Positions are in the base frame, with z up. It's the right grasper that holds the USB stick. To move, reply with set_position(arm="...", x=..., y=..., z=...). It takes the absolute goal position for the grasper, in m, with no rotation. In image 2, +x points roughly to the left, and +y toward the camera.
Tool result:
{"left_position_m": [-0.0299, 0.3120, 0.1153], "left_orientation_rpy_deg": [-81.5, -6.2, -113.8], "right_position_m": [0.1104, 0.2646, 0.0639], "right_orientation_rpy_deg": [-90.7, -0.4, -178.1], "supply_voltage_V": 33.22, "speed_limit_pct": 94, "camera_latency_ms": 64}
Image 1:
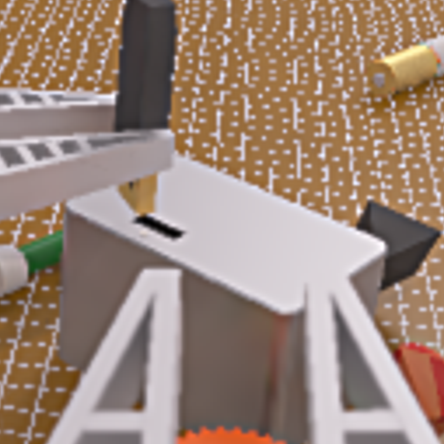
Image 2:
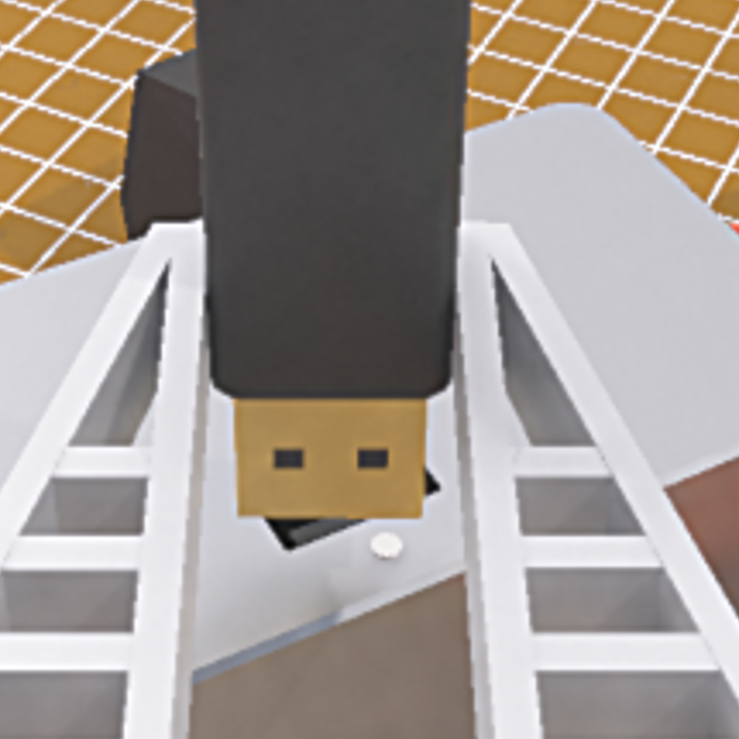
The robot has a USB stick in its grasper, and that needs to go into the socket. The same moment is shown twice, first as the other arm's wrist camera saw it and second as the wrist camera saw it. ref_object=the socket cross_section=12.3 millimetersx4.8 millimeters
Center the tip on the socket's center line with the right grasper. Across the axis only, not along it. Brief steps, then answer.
Now at [0.1104, 0.2646, 0.0639]
Move by [-0.0012, -0.0055, 0.0000]
x: 0.1104 - 0.0012 = 0.1092
y: 0.2646 - 0.0055 = 0.2591
z: 0.0639 + 0.0000 = 0.0639
Final answer: set_position(arm="right", x=0.1092, y=0.2591, z=0.0639)
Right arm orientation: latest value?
[-90.7, -0.4, -178.1]
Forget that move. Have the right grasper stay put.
set_position(arm="right", x=0.1104, y=0.2646, z=0.0639)
